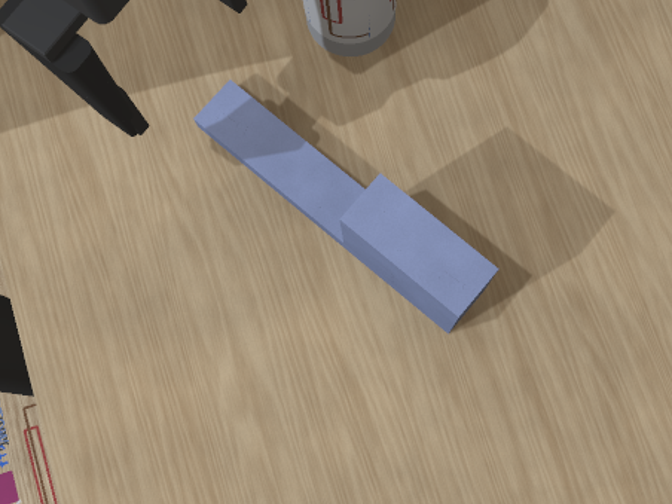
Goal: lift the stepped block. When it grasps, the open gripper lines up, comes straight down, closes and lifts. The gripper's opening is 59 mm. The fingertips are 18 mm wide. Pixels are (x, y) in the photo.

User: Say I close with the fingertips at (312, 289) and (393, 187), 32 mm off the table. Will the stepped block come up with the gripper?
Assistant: Yes.
